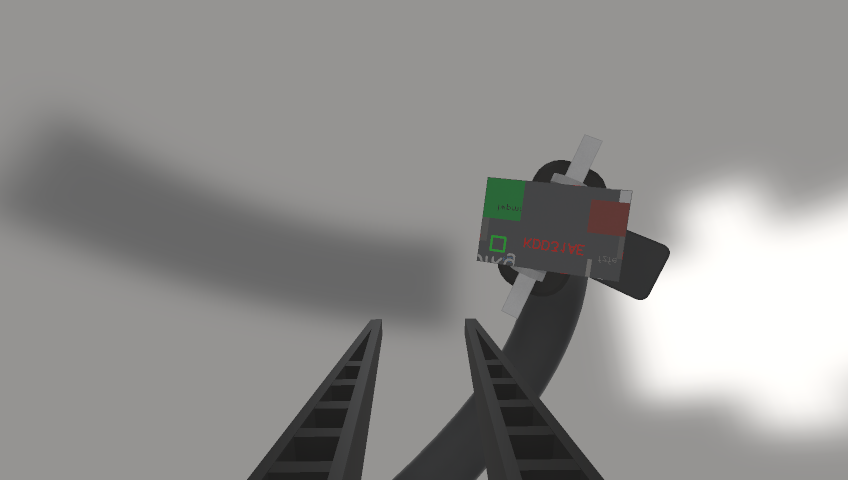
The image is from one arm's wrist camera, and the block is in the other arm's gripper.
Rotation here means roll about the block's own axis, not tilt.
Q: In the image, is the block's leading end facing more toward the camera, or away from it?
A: toward

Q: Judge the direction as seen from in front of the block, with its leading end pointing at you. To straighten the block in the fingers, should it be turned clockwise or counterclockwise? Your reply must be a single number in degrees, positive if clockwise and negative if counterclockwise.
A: 17
